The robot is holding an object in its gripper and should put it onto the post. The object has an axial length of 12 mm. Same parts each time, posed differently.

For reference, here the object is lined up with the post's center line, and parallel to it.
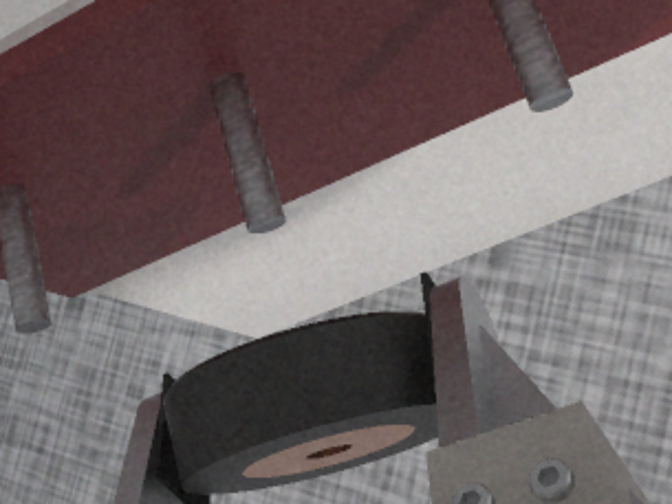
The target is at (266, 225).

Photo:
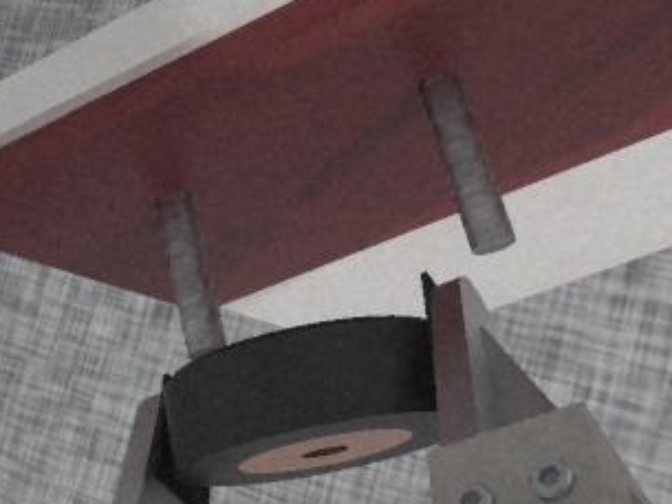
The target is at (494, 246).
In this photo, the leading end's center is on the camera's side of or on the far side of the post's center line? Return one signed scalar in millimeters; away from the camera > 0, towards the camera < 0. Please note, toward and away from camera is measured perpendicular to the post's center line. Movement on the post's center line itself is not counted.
11

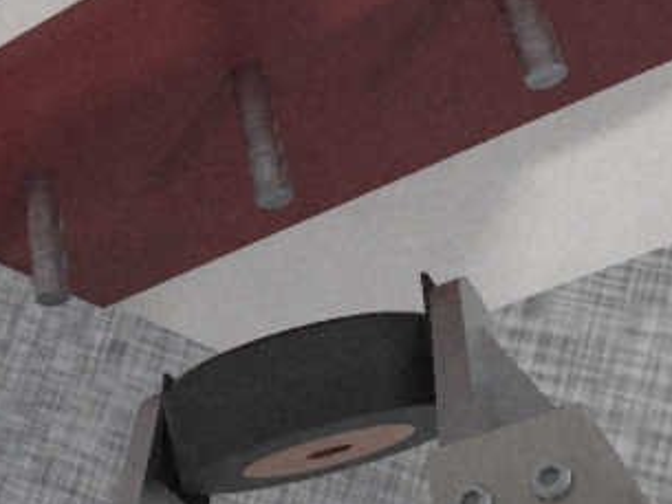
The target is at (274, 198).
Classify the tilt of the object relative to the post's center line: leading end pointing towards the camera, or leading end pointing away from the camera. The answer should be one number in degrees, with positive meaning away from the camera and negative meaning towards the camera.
-7
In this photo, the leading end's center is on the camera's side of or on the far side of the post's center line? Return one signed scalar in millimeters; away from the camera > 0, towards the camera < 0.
-2

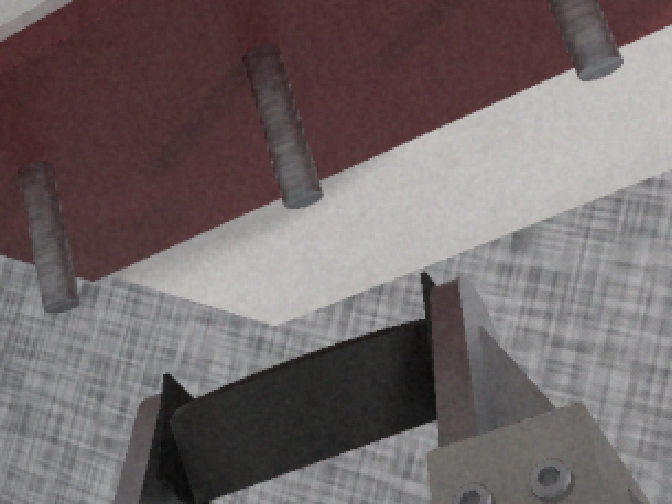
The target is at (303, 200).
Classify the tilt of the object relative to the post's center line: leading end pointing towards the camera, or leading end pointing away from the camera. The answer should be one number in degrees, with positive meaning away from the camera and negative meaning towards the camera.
-9
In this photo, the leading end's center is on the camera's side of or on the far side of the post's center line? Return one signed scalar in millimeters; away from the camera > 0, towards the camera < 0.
4

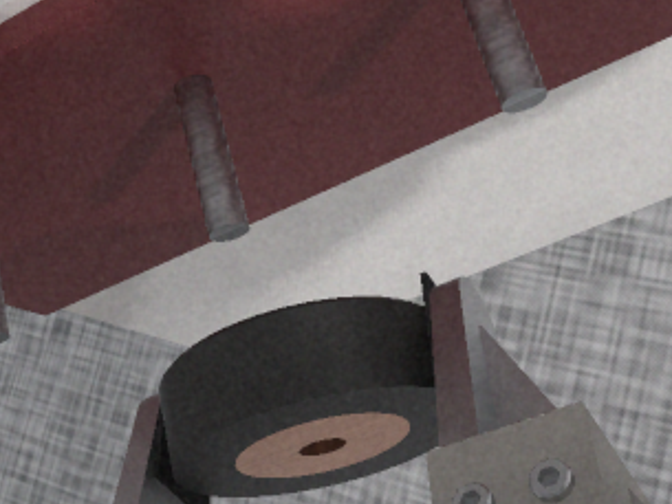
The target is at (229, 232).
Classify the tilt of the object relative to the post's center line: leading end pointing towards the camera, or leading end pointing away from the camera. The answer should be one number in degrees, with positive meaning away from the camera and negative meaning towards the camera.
5
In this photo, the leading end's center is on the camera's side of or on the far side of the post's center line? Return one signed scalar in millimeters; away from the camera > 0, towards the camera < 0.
7

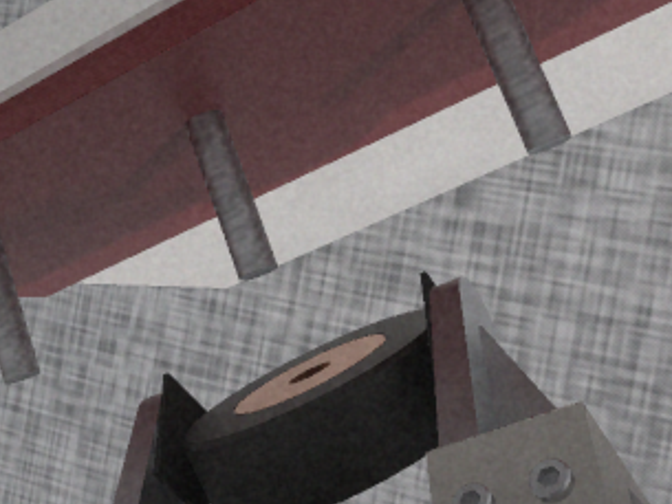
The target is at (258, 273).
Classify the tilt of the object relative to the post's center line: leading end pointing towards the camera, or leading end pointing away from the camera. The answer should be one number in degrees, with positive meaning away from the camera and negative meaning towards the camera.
-14
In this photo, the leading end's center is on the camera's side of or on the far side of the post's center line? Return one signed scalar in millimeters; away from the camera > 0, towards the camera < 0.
1

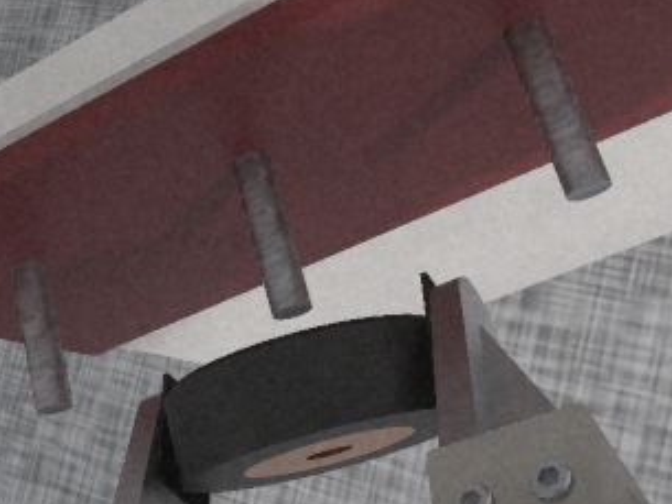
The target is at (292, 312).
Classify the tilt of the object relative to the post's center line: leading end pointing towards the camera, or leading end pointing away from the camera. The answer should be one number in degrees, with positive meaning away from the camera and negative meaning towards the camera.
-1
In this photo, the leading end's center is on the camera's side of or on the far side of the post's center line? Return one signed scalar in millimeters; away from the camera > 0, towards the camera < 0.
0

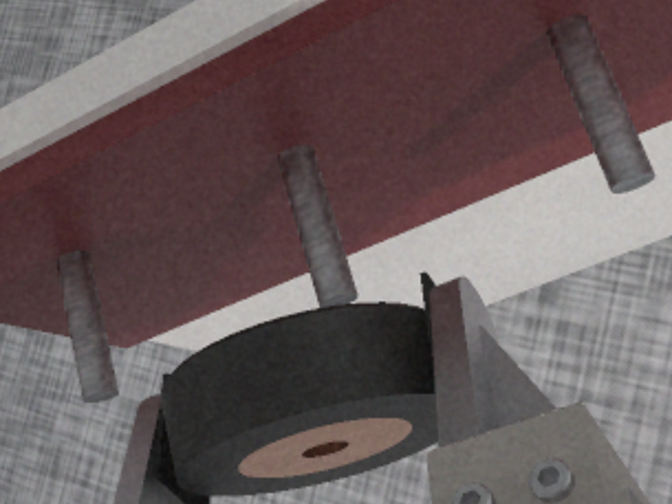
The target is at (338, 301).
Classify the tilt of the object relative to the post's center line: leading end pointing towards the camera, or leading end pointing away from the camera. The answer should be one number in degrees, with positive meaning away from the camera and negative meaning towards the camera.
4
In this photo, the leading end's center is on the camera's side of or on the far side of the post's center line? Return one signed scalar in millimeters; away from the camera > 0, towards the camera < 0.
-4
